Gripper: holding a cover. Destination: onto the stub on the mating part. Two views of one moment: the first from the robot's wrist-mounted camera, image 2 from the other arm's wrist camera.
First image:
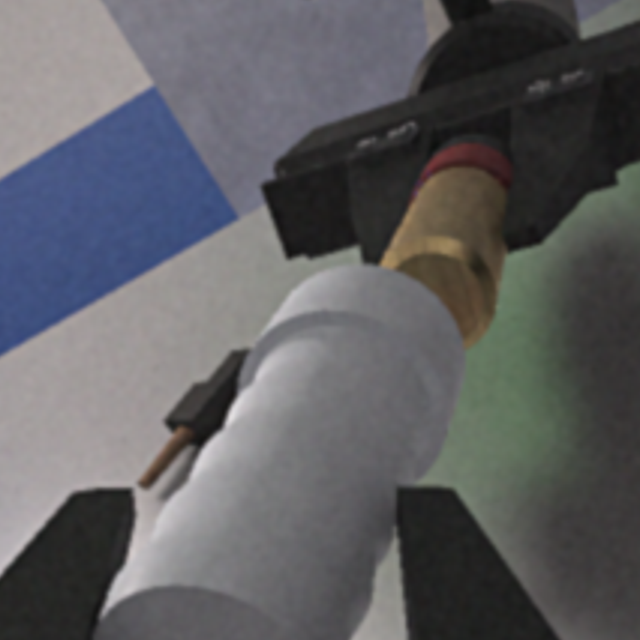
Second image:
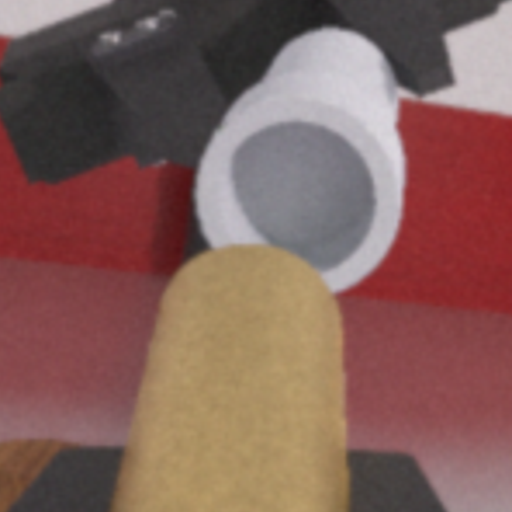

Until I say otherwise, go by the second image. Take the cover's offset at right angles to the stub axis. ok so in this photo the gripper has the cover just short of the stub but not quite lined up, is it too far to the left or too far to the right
too far to the right
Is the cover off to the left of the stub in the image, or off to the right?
It's off to the right.
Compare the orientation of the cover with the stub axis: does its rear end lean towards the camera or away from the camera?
away
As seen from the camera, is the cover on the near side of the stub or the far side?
near
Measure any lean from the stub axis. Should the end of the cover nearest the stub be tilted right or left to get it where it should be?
right
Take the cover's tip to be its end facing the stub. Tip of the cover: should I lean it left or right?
Right.
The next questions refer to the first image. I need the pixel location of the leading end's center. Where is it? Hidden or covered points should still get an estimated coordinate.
(367, 357)
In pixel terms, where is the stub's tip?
(432, 302)
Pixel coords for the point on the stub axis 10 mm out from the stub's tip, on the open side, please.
(425, 322)
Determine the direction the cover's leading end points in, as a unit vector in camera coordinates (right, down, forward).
[0.22, -0.53, 0.82]
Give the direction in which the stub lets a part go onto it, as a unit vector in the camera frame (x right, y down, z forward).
[0.17, -0.46, 0.87]
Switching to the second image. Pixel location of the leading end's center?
(297, 200)
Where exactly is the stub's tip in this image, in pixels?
(250, 322)
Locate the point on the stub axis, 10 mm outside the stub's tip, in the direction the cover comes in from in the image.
(254, 285)
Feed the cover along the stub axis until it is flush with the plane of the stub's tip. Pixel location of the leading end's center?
(294, 296)
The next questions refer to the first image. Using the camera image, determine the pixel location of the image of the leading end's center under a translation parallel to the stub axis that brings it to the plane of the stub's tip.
(397, 291)
